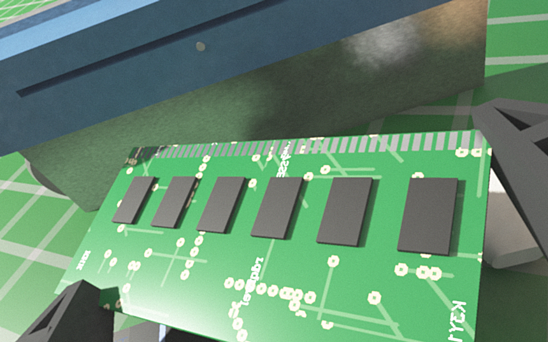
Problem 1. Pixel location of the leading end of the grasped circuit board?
[268, 142]
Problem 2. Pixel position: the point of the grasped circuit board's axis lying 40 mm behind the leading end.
[199, 325]
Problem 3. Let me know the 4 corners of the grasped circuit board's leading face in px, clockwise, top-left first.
[138, 146], [478, 128], [479, 134], [143, 149]
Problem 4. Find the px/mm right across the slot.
4.6
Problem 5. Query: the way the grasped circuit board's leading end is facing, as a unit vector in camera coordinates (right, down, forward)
[0.27, -0.87, 0.42]
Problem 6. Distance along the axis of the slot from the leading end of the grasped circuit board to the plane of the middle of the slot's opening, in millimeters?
21.9 mm
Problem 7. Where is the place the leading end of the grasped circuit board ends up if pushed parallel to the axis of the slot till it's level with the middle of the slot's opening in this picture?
[262, 88]
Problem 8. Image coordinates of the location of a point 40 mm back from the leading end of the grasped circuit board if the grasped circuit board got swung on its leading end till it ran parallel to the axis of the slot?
[287, 307]
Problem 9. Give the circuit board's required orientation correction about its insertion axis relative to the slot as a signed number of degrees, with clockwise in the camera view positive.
9°
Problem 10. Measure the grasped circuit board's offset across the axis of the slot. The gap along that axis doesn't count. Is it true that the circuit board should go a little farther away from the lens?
No
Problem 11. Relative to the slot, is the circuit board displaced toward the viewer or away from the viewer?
Away from the viewer
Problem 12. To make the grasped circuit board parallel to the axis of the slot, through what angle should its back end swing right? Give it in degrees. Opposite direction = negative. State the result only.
20
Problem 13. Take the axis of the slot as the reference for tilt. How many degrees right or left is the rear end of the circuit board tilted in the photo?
20° left.
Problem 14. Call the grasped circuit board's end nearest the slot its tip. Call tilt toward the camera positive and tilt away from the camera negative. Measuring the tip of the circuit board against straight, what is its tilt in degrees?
+22°
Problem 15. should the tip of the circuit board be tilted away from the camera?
yes
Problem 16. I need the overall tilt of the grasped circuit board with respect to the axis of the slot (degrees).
30°
